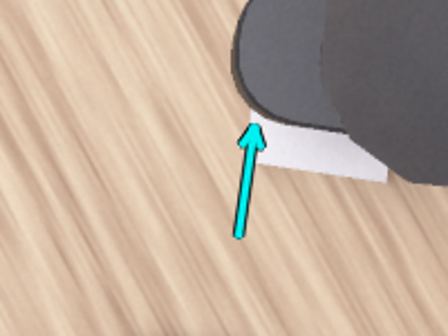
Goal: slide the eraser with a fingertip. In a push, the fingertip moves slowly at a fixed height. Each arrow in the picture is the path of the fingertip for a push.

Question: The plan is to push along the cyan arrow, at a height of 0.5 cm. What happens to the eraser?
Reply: It slides, and turns clockwise by about 35° (seen from above).
